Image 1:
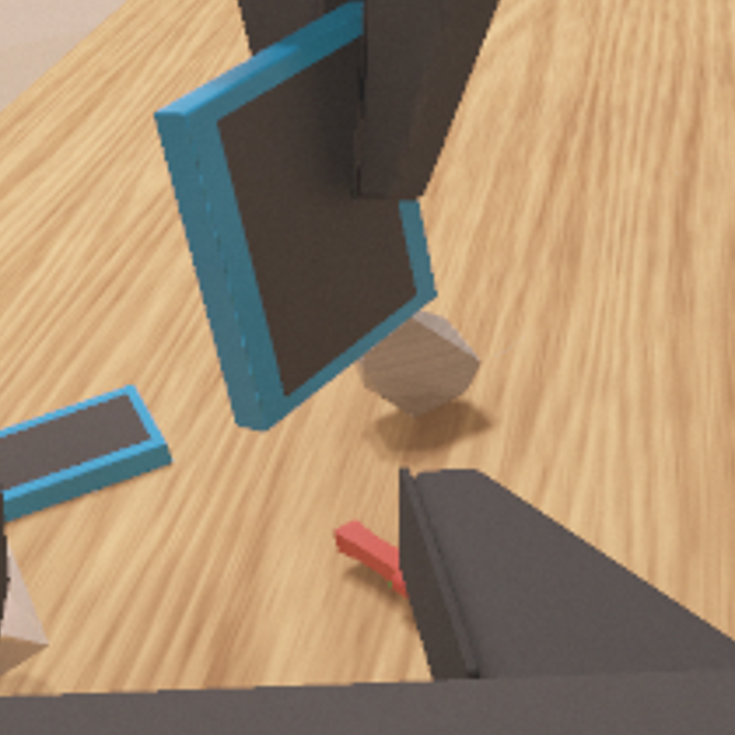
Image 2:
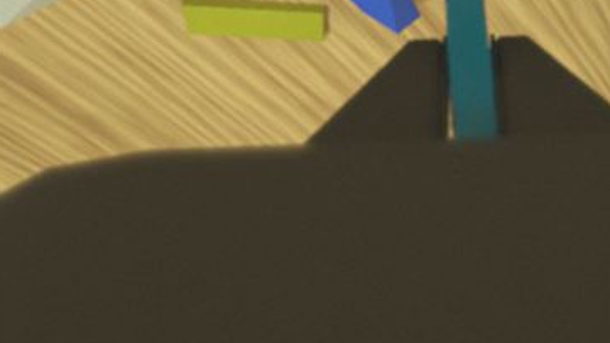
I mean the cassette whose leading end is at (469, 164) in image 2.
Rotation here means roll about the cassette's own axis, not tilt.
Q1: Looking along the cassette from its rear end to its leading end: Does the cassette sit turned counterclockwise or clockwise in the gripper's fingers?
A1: counterclockwise

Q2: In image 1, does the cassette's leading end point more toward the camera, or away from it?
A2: toward

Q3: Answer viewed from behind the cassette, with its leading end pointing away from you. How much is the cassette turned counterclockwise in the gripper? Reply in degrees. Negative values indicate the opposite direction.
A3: 2

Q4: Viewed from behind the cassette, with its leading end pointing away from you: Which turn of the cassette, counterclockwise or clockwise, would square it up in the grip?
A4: clockwise
